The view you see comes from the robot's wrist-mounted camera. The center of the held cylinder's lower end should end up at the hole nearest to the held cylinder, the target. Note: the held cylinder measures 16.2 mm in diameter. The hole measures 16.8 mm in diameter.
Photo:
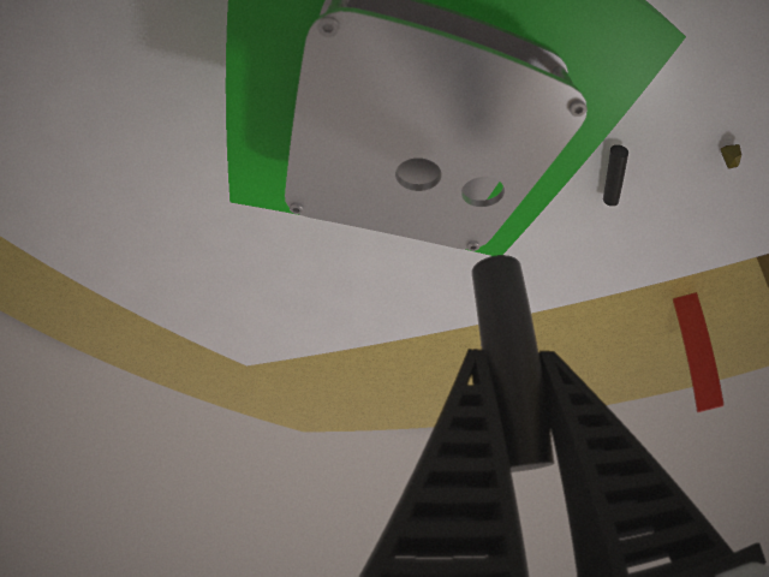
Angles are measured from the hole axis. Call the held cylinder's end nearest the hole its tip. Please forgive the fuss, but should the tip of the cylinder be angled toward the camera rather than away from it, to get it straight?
Yes
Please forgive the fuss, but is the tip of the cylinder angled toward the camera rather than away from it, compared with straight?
No
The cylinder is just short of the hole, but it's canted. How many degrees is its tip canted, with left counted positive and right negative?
+4°
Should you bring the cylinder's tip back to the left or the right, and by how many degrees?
The right, 4°
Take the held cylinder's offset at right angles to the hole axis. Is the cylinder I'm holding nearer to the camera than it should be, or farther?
It's nearer than it should be.
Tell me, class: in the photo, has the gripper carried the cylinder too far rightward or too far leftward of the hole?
It has carried it too far rightward.
